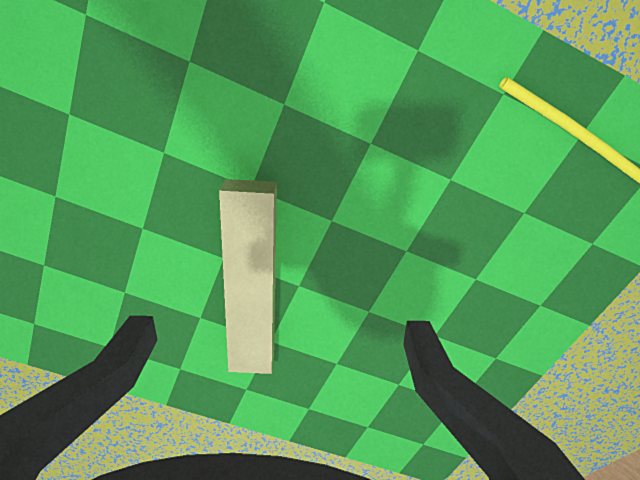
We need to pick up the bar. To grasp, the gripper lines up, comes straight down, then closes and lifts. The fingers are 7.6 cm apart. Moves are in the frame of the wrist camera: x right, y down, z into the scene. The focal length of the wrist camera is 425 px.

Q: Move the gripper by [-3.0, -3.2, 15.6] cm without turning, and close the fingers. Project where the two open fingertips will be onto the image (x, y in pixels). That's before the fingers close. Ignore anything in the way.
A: [201, 232] and [314, 234]

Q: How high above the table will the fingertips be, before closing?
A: 0.8 cm

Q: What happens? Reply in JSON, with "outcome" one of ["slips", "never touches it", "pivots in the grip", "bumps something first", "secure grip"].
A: {"outcome": "secure grip"}

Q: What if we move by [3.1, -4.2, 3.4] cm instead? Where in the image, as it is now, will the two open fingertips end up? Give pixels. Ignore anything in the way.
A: [271, 200] and [468, 204]

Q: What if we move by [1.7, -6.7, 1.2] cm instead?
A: [219, 118] and [447, 123]

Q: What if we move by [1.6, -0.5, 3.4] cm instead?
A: [230, 296] and [427, 300]

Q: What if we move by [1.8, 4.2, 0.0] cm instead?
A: [215, 465] and [464, 469]
